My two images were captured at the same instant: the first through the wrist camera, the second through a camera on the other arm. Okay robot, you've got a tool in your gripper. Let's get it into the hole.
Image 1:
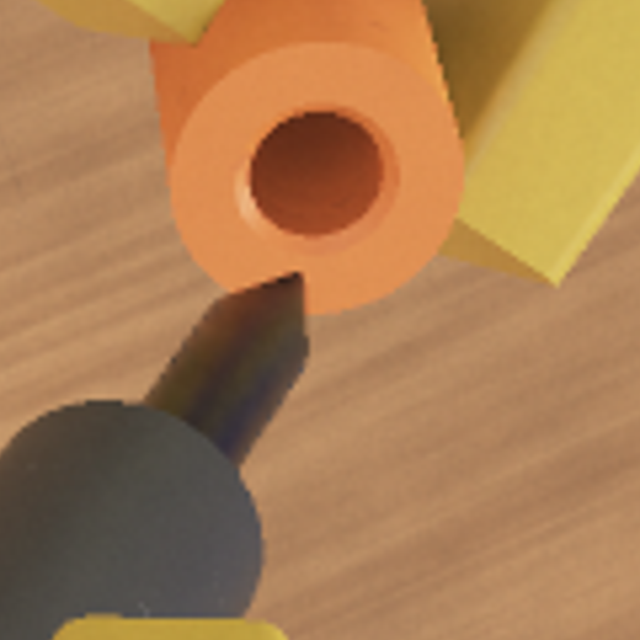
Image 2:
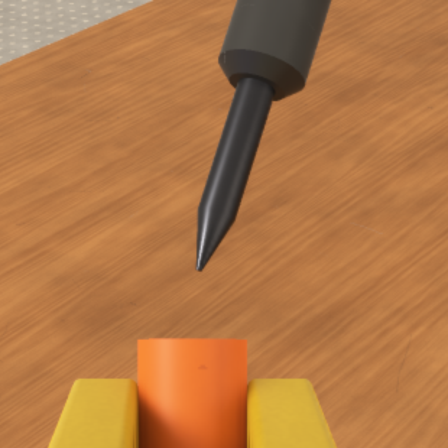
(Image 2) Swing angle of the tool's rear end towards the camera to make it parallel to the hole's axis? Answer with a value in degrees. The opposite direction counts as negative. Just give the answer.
9.9
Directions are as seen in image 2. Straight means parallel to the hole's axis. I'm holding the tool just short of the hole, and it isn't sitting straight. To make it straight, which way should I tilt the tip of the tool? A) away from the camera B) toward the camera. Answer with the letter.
A
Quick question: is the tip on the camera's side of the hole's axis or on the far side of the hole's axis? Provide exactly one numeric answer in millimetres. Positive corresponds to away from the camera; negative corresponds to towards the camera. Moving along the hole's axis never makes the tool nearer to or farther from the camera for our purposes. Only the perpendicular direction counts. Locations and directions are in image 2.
1.6
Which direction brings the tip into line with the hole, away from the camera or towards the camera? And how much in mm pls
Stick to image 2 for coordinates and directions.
1.6 mm towards
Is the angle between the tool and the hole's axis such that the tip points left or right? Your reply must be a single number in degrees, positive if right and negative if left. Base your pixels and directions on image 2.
-17.2
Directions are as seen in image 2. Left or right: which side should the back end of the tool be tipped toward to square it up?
Left
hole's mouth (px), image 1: x=317, y=180
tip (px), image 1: x=297, y=279
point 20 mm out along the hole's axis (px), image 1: x=360, y=381
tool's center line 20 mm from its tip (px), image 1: x=166, y=470
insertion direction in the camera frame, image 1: [-0.01, -0.54, 0.84]
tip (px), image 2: x=198, y=270
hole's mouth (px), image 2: x=192, y=339
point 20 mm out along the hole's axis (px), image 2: x=192, y=171
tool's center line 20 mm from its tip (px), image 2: x=247, y=118
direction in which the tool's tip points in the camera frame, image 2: [-0.30, 0.95, -0.11]
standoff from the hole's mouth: 8.4 mm
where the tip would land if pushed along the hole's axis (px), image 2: x=198, y=340
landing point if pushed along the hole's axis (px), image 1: x=281, y=199
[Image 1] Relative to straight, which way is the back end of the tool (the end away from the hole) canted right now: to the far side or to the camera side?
Camera side
